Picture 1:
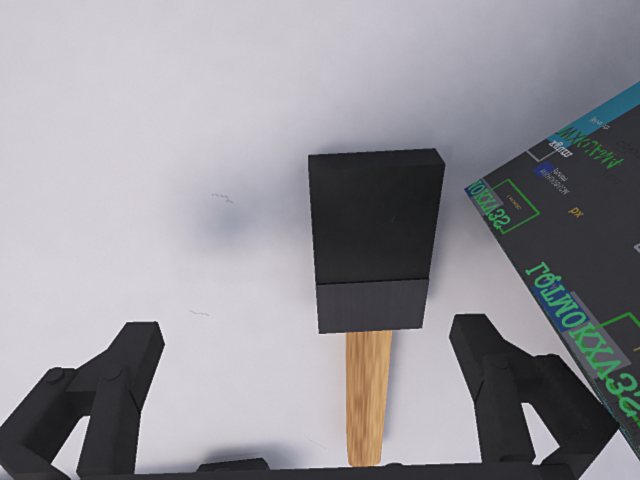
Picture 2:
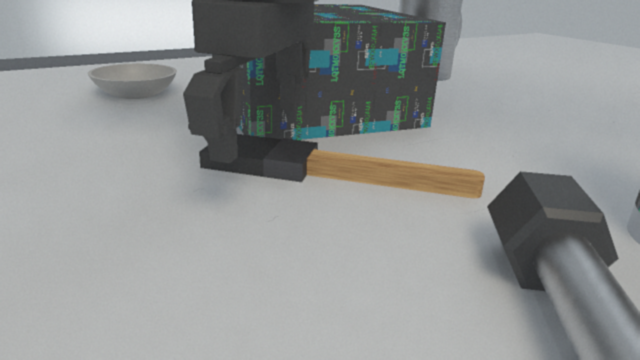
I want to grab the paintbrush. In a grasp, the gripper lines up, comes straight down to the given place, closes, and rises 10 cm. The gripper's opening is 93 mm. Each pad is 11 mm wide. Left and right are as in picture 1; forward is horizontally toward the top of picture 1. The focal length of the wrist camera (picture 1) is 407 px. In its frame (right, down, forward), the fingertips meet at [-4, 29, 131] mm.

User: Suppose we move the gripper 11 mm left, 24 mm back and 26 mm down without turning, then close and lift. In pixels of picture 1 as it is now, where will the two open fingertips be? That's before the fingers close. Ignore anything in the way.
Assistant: [166, 325] and [395, 320]

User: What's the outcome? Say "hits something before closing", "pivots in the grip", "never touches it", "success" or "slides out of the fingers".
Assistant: hits something before closing

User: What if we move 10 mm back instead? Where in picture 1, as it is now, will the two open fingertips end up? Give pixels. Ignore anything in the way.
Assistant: [168, 353] and [446, 346]
